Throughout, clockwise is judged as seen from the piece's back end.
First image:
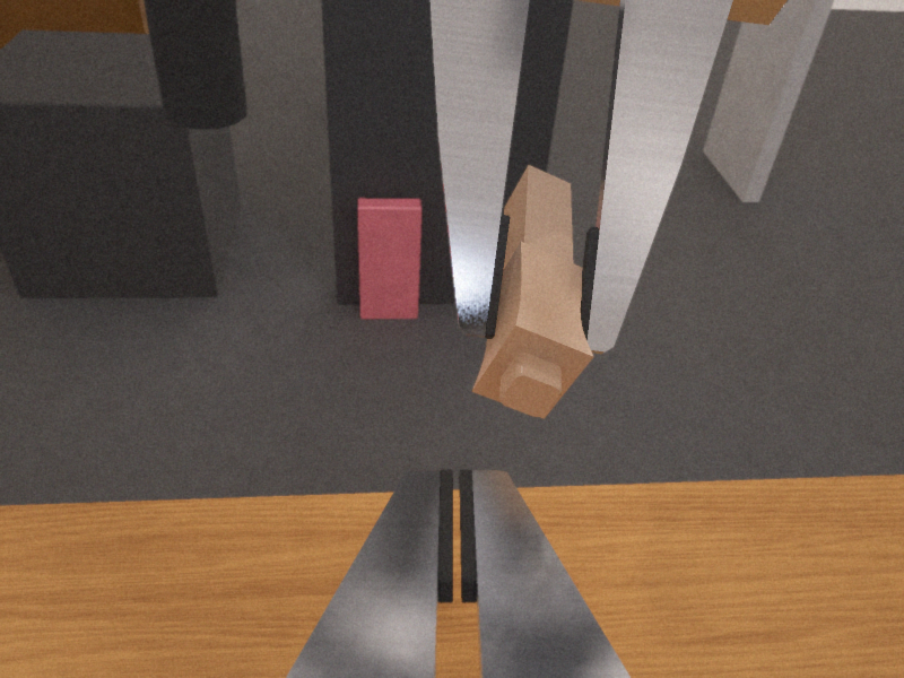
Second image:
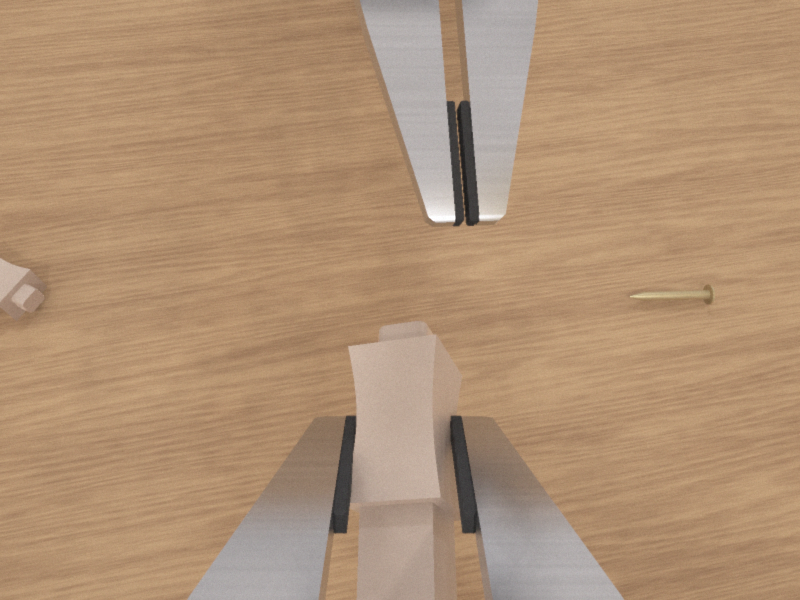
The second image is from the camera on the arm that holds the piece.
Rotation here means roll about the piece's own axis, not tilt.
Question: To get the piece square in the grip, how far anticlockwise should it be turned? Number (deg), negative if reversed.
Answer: -18

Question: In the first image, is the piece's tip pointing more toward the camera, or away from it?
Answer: toward
